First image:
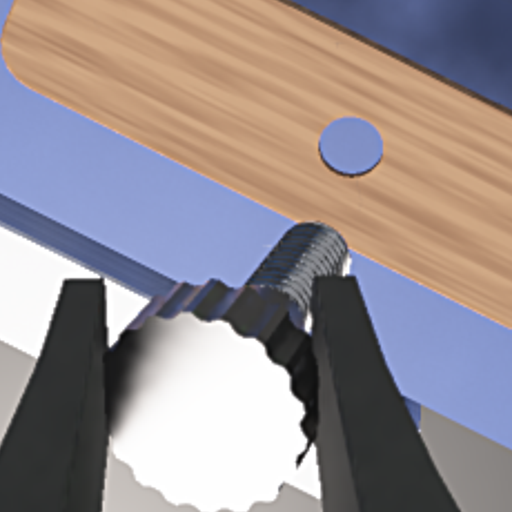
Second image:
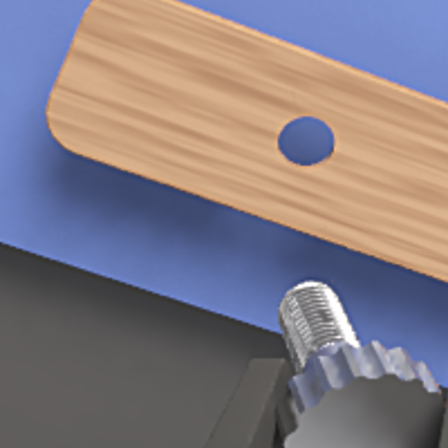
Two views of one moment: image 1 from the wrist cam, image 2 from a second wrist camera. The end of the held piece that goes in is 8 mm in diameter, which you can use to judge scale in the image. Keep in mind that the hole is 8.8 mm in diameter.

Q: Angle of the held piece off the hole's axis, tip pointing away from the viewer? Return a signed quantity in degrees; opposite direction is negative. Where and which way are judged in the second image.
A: 1

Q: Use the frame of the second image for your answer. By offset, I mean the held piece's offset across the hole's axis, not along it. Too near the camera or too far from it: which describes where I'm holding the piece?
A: Too far from it.

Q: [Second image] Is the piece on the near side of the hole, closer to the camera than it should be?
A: No
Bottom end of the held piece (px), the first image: [315, 253]
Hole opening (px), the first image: [350, 147]
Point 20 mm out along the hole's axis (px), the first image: [338, 203]
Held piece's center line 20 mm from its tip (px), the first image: [254, 337]
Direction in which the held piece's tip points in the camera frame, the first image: [0.38, -0.35, 0.86]
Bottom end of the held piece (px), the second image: [308, 309]
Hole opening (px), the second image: [306, 143]
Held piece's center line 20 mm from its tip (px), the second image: [341, 387]
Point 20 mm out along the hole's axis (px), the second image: [305, 194]
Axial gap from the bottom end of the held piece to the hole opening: 45.8 mm
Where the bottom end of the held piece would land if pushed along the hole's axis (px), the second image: [309, 171]
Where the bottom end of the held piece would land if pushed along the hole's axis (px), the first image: [349, 114]
